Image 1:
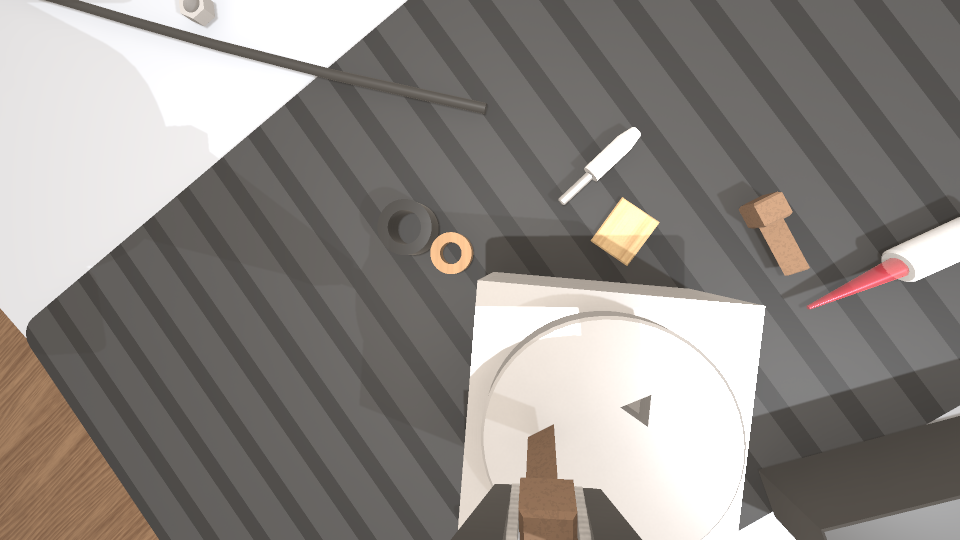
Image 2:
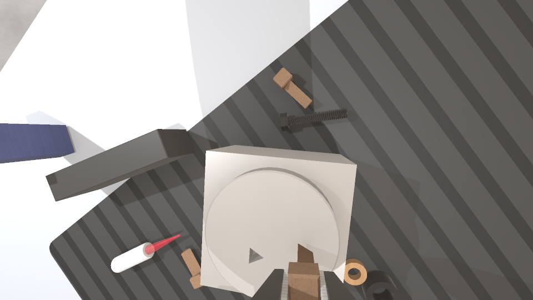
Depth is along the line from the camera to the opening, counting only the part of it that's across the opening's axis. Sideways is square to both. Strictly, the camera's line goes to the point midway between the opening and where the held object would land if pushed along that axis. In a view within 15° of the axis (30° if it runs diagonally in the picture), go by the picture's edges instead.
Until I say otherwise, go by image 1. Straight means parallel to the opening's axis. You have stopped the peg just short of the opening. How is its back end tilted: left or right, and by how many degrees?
Left, 4°
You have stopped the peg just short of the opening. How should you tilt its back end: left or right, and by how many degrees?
Right, 4°
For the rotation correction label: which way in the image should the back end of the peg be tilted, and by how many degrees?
Right, 4°
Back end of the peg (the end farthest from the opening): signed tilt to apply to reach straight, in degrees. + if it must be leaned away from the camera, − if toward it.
-7°
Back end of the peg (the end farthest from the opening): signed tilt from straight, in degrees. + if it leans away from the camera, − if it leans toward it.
7°
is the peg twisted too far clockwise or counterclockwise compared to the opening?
counterclockwise
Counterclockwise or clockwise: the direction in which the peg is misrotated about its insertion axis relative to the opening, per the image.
counterclockwise
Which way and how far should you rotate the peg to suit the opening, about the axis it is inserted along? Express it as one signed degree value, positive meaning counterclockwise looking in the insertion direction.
-7°
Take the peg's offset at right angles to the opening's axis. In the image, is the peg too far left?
Yes
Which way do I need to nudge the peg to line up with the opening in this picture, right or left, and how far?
Right, 28.5 mm
